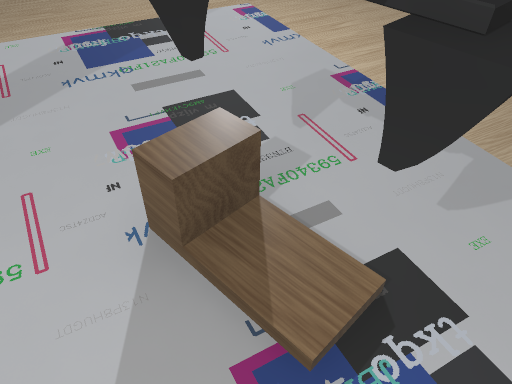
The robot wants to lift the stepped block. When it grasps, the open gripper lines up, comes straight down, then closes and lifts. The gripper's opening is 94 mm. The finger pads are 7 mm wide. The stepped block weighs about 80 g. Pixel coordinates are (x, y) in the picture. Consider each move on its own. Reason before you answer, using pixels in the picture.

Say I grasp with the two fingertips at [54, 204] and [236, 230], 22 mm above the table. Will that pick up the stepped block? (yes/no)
Way in: clear.
The fingers overlap it by 32 mm from their tips.
They meet a corner or a slope.
That's too steep for friction to hold.
Answer: no

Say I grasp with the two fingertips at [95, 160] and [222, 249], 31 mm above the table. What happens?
Way in: clear.
The fingers overlap it by 22 mm from their tips.
Width at the pads: 30 mm
Once gripped, the pads press on it head-on.
Weight: about 80 g
Center of mass: [226, 208], 32 mm horizontally from the middle of where it's gripped
The pads can hold that.
Answer: It's held firmly, and lifts cleanly.

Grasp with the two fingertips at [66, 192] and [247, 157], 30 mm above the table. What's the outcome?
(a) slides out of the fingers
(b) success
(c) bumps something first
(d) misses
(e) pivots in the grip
Way in: a finger hits the stepped block at [250, 124].
Answer: c

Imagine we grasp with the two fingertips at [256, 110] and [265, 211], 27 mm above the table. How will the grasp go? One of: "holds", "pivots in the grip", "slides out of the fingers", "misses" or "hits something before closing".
Way in: clear.
The fingers overlap it by 26 mm from their tips.
They meet a corner or a slope.
That's too steep for friction to hold.
Answer: slides out of the fingers

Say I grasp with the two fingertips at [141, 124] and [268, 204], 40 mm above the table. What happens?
Way in: clear.
The fingers overlap it by 13 mm from their tips.
Width at the pads: 30 mm
Once gripped, the pads press on it head-on.
Weight: about 80 g
Center of mass: [226, 208], 17 mm horizontally from the middle of where it's gripped
The pads can hold that.
Answer: It's held firmly, and lifts cleanly.

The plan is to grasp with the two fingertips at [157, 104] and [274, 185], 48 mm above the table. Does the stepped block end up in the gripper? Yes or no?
Way in: clear.
The fingers overlap it by 6 mm from their tips.
Width at the pads: 30 mm
Once gripped, the pads press on it head-on.
Weight: about 80 g
Center of mass: [226, 208], 20 mm horizontally from the middle of where it's gripped
The pads can hold that.
Answer: Yes

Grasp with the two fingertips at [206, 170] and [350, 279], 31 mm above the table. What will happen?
Way in: a finger hits the stepped block at [203, 129].
Answer: A finger hits the stepped block on the way in.

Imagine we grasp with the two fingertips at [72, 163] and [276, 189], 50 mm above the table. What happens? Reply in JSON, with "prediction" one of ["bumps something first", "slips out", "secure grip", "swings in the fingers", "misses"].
Way in: clear.
The fingers overlap it by 3 mm from their tips.
They meet a corner or a slope.
That's too steep for friction to hold.
Answer: {"prediction": "slips out"}
